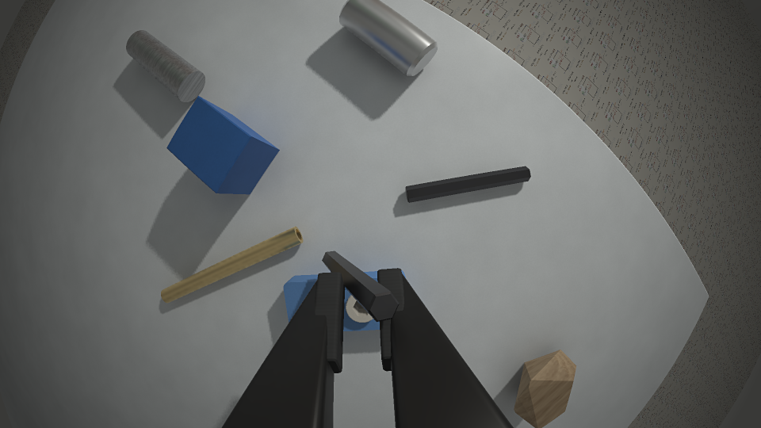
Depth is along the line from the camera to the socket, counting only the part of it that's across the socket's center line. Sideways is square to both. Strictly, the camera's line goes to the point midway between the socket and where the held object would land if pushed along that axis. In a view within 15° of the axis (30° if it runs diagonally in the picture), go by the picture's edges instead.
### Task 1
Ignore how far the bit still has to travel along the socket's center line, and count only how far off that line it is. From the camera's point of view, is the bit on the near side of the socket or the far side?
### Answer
The near side.
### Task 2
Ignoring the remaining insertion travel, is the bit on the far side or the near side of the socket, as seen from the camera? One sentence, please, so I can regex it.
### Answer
It is on the near side.
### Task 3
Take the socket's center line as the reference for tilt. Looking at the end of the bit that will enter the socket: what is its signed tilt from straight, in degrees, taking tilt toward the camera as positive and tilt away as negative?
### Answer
-9°
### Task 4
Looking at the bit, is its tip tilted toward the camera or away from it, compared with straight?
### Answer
away
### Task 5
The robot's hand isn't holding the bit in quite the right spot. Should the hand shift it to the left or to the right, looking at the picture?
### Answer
It should shift it to the right.
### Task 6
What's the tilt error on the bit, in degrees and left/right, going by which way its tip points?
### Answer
18° left
